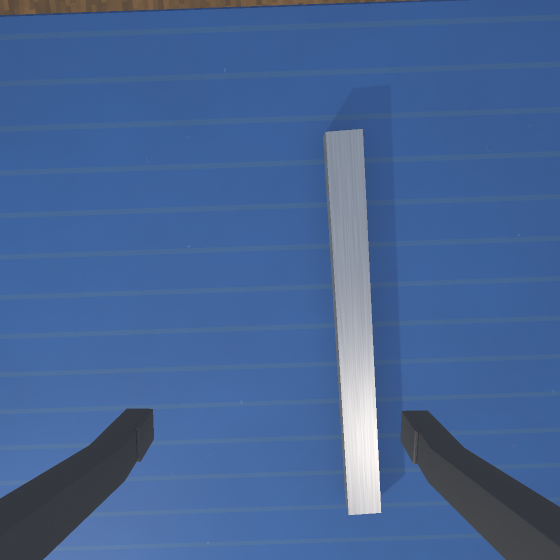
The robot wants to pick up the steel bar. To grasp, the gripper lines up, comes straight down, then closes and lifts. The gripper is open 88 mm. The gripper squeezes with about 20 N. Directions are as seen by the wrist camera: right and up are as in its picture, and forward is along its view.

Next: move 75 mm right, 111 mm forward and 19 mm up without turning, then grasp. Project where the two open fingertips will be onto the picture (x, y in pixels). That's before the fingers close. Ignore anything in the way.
(326, 330) and (464, 331)

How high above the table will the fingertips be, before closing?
4 mm

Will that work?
Yes.
